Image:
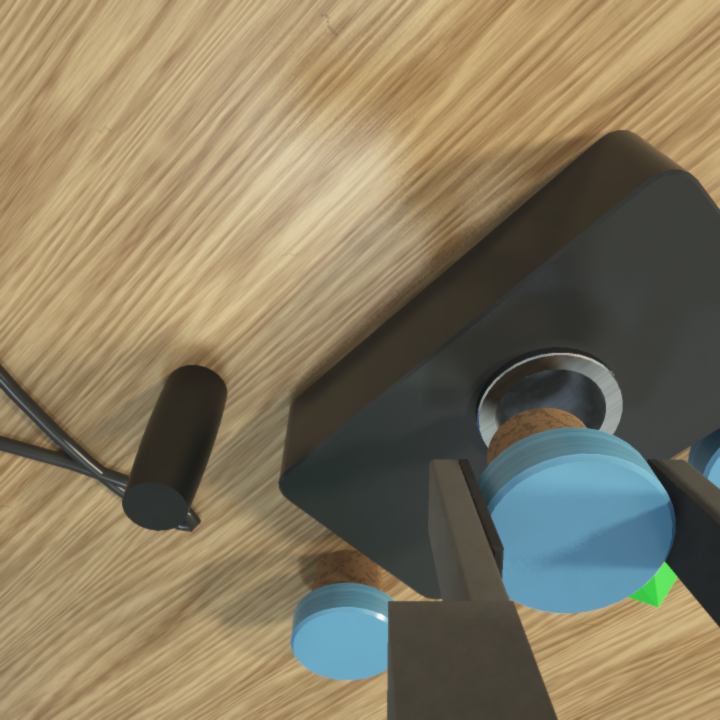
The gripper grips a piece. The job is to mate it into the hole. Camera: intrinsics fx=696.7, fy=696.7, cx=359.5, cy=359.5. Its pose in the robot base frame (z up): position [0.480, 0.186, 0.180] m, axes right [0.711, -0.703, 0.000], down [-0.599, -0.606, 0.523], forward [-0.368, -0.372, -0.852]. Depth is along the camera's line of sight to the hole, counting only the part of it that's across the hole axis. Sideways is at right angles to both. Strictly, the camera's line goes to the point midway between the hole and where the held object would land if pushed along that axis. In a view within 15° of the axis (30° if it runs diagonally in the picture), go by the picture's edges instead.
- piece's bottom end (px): (539, 454)
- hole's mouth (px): (550, 415)
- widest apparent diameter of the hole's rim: 113 px
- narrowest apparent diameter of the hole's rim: 87 px
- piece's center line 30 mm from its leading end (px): (574, 535)
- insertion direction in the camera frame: [0.00, -0.52, 0.85]
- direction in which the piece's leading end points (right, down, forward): [0.01, -0.40, 0.92]
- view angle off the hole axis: 39°
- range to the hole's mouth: 18.2 cm
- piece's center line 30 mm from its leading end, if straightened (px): (573, 551)
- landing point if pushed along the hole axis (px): (527, 417)
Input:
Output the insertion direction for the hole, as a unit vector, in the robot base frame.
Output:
[0.00, 0.00, -1.00]
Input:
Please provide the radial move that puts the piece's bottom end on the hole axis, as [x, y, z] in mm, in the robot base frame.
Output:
[4.4, -3.8, 0.0]
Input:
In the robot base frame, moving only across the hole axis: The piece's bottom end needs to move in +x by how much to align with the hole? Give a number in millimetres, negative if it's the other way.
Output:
4
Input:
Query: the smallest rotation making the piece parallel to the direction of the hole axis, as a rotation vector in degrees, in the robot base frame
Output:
[6, -5, 0]
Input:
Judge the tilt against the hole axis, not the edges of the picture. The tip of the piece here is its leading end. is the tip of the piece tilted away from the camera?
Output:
yes
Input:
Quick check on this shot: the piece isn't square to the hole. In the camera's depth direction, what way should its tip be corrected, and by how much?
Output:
Toward the camera, 7°
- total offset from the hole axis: 6 mm
